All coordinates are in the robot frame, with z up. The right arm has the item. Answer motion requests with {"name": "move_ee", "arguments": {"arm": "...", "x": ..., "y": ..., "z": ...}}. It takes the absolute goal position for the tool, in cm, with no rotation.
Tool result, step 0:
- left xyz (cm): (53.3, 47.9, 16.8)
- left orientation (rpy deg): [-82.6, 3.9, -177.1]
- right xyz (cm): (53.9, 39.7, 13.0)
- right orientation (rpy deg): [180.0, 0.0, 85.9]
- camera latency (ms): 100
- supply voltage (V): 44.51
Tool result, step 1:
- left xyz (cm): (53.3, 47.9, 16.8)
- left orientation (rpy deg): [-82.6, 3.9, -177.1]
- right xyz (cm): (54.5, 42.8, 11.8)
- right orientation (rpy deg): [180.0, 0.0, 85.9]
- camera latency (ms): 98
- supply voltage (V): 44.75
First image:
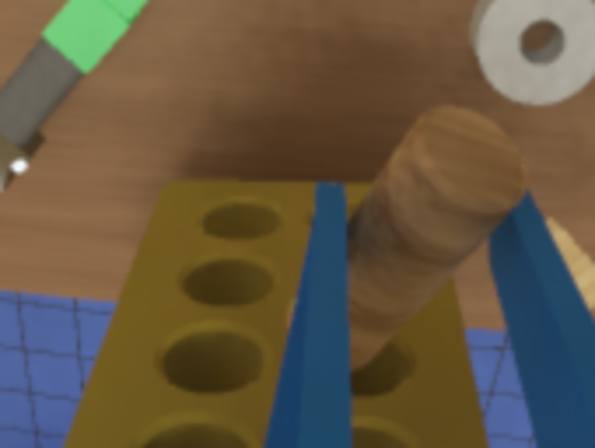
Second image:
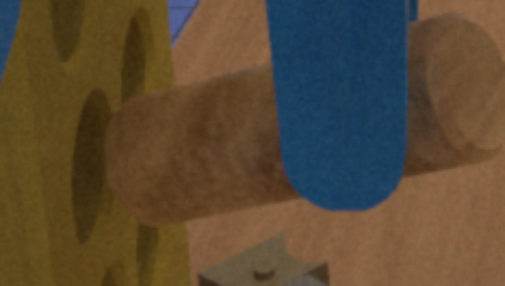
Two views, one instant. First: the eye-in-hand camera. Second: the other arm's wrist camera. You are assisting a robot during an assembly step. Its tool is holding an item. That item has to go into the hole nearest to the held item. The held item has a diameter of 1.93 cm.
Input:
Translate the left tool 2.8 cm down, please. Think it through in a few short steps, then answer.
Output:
Now at (53.3, 47.9, 16.8)
Move by (0.0, 0.0, -2.8)
x: 53.3 + 0.0 = 53.3
y: 47.9 + 0.0 = 47.9
z: 16.8 - 2.8 = 14.0
=> {"name": "move_ee", "arguments": {"arm": "left", "x": 53.3, "y": 47.9, "z": 14.0}}
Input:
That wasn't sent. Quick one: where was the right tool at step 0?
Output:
(53.9, 39.7, 13.0)
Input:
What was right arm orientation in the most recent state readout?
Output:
[180.0, 0.0, 85.9]
